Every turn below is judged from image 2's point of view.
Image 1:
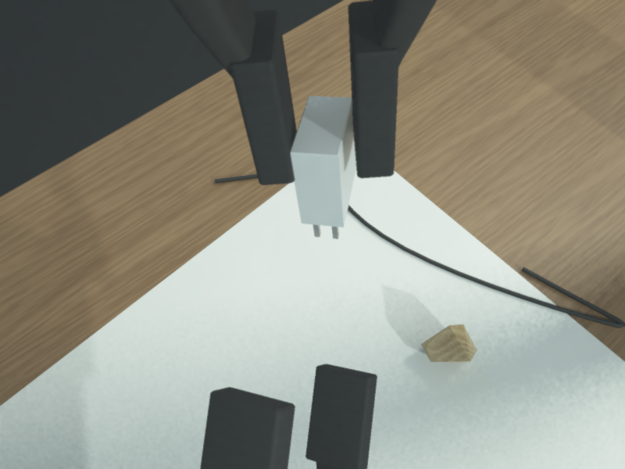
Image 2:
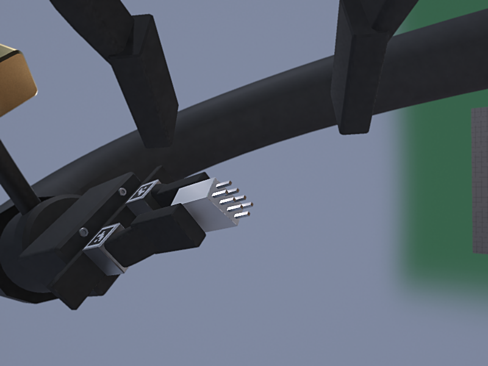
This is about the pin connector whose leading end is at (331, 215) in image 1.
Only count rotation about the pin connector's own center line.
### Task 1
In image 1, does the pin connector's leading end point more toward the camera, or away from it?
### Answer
away
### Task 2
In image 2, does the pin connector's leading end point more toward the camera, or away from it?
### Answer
toward
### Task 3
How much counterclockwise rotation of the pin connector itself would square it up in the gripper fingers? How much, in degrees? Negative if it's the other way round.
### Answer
-11
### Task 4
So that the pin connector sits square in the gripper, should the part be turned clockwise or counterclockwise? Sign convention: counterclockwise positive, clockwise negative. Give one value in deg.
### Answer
-11
